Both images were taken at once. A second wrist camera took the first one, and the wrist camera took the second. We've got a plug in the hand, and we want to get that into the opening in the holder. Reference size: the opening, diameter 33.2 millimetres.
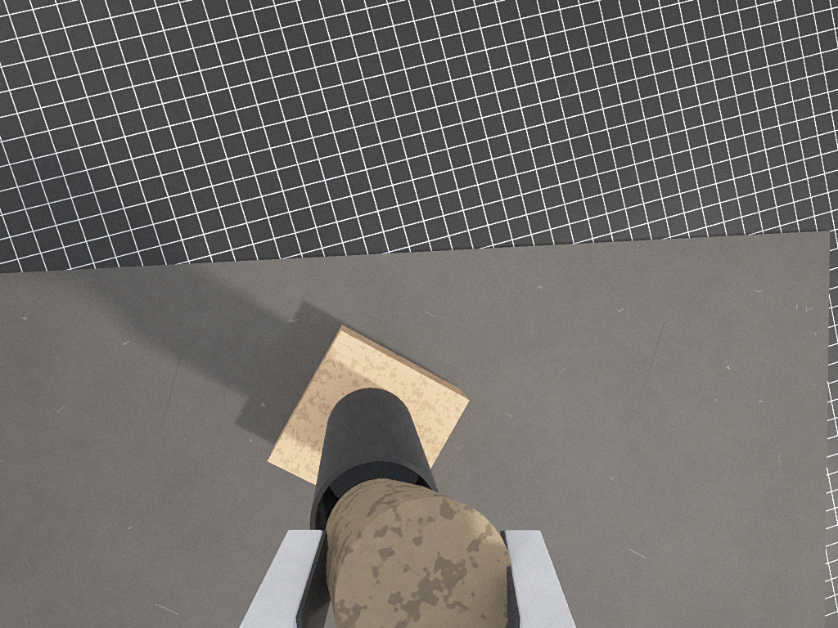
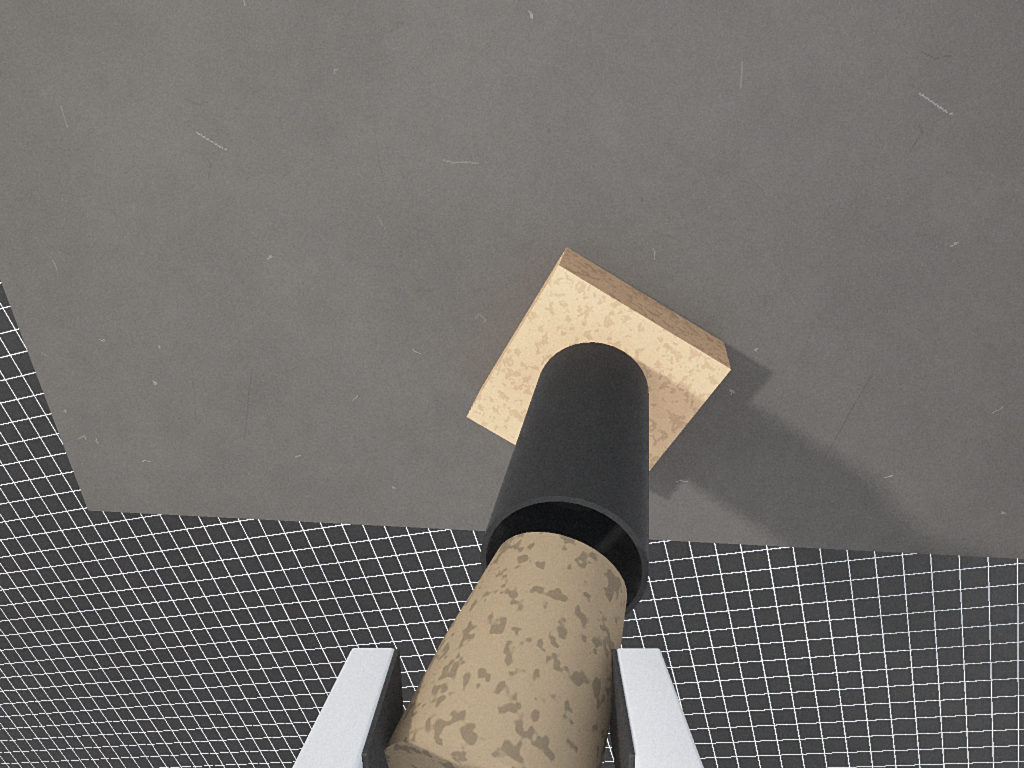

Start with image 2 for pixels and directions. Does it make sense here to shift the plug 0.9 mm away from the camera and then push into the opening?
No. Tilt the plug's rear end 8° right and 13° toward the camera, pivoting on its leading end. Then make that move, and slide it straight in.
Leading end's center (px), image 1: (379, 534)
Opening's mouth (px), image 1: (378, 521)
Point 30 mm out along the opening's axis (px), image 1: (383, 583)
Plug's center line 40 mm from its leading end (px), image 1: (421, 585)
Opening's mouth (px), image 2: (562, 567)
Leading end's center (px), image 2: (559, 580)
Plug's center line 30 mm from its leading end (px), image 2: (510, 718)
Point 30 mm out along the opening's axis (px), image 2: (543, 680)
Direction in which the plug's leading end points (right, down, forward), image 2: [0.32, -0.58, 0.75]
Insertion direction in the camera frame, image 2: [0.16, -0.42, 0.89]
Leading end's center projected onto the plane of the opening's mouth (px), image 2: (562, 563)
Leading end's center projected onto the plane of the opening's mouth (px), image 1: (378, 525)
